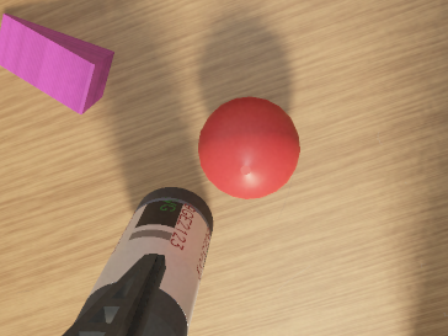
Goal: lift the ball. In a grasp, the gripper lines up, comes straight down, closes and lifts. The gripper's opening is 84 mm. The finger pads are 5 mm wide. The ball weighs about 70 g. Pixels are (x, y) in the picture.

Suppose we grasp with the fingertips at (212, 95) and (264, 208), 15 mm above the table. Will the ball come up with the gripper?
Yes.
